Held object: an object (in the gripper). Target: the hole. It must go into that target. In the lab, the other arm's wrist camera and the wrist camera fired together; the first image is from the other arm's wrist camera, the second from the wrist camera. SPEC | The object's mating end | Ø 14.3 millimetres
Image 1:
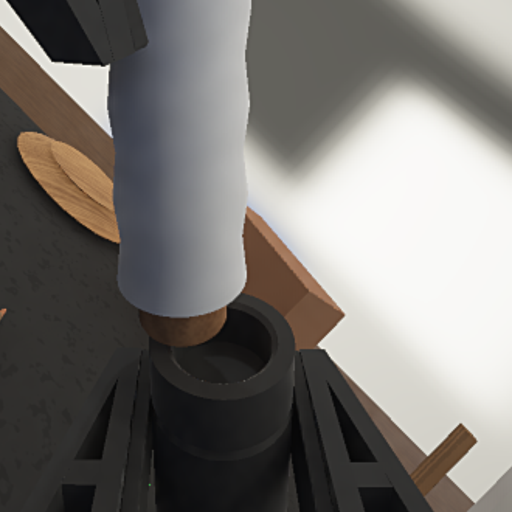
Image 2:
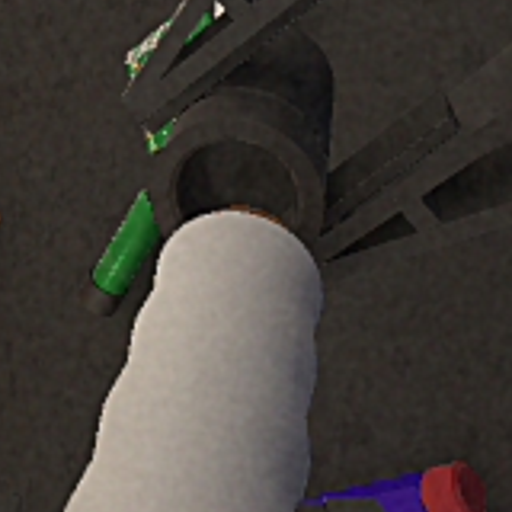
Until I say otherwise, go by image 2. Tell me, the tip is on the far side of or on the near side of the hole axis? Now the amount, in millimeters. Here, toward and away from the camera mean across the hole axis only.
far side, 6 mm
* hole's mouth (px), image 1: (221, 337)
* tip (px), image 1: (183, 315)
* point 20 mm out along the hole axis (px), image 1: (222, 224)
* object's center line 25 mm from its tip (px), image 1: (180, 175)
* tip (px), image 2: (245, 254)
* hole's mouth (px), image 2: (234, 199)
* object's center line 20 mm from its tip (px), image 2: (225, 346)
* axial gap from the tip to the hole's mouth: 1 mm
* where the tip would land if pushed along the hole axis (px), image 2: (246, 249)
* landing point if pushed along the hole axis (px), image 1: (183, 322)
